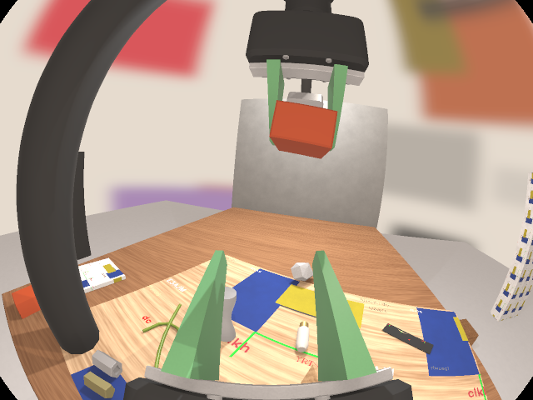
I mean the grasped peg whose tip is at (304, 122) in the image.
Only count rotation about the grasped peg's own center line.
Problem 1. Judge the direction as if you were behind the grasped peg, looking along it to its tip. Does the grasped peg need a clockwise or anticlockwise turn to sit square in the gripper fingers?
Clockwise
